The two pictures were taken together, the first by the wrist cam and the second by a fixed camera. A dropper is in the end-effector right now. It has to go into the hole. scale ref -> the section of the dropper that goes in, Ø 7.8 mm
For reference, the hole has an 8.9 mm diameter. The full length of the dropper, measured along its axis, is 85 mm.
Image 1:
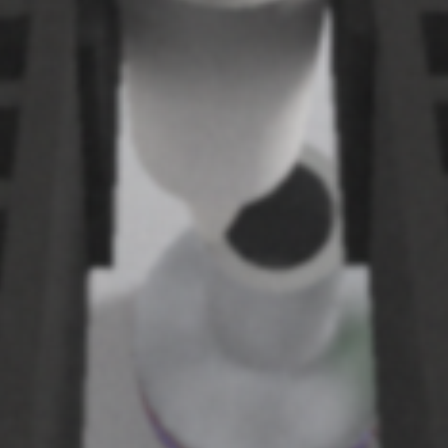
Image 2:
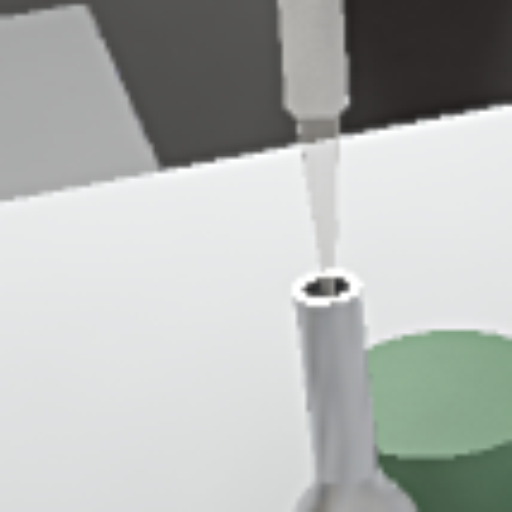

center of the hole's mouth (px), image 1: (277, 213)
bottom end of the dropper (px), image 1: (211, 233)
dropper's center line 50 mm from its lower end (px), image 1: (218, 76)
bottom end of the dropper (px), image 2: (329, 300)
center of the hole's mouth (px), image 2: (327, 287)
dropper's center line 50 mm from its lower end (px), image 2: (312, 39)
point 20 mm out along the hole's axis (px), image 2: (316, 187)
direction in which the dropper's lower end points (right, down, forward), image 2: [0.02, 0.89, 0.45]
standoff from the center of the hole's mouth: 0.2 mm
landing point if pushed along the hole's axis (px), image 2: (330, 301)
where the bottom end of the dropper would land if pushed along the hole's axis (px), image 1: (211, 234)
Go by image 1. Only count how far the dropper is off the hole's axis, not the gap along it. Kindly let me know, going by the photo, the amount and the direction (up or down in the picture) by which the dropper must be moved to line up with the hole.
Up, 1.6 mm
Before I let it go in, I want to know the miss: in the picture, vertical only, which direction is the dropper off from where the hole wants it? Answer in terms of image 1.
Down
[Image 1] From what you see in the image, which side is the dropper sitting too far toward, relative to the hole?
The left
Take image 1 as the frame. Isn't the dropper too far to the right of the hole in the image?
No
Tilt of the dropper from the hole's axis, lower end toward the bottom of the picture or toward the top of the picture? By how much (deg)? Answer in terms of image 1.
up, 1.9°
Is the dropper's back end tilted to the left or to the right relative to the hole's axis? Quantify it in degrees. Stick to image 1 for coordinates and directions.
right, 1.0°
